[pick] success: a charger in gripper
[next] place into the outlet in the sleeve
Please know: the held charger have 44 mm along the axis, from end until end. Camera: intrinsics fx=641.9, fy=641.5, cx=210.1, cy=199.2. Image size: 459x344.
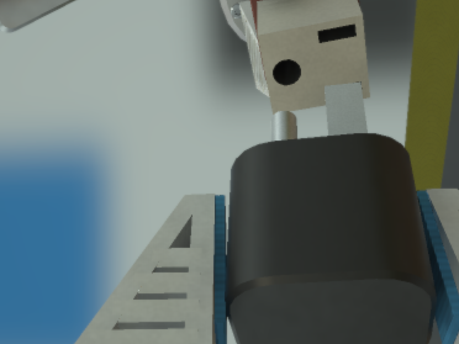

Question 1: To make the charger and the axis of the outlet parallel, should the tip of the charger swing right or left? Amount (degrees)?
left, 4°

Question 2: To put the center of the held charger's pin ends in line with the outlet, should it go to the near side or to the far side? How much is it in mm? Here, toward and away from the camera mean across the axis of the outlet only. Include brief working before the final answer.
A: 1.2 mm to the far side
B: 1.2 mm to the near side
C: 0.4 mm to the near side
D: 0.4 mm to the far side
Tip at (315, 115), outlet at (315, 67)
Gap along the axis ≈ 17.2 mm
Pushed straight in, it lands at (309, 74)
Its miss has a component of 5.3 px to the far side
Scale that way ≈ 4.41 px/mm
Offset = 5.3 / 4.41 = 1.2 mm
Answer: B

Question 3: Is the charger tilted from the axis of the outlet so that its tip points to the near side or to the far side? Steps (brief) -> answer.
Tip at (315, 115)
30 mm back along its center line: (324, 247)
If it were straight, that would be at (331, 215)
The difference has a component of 34.2 px to the far side
At about 5.04 px/mm, that's 34.2 / 5.04 = 6.8 mm
Its tail end leans asin(6.8 / 30) = 13° that way, so its tip points to the near side
Answer: near side

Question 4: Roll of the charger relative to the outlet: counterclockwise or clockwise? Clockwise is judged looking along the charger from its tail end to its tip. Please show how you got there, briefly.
Across its tip, its midline runs from (271, 119) to (360, 110)
Matched to the outlet, that would run from (271, 121) to (360, 109)
So it's rolled about 3° clockwise
Answer: clockwise
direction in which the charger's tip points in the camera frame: [0.06, -0.77, 0.63]
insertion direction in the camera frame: [0.05, -0.60, 0.80]
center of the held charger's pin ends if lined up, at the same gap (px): (322, 108)
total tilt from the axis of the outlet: 14°
